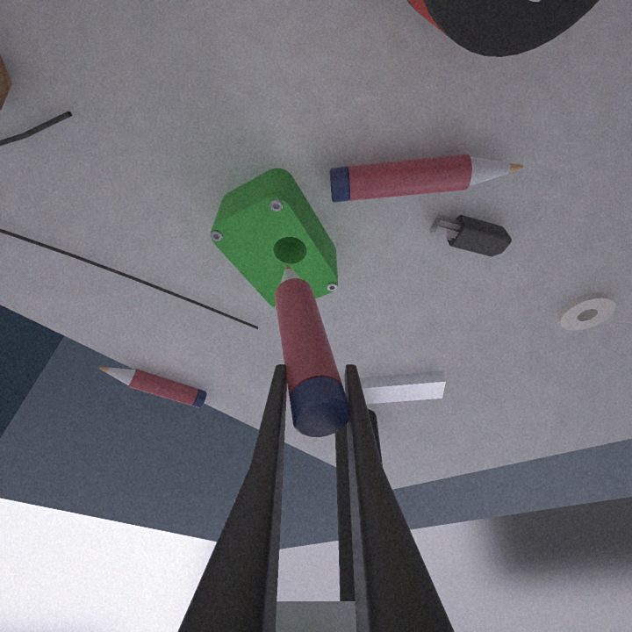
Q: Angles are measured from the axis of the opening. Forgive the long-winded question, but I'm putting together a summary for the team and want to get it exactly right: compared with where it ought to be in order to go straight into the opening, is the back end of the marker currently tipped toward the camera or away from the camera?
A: Toward
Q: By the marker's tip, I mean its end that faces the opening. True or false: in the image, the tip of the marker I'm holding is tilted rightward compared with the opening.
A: False
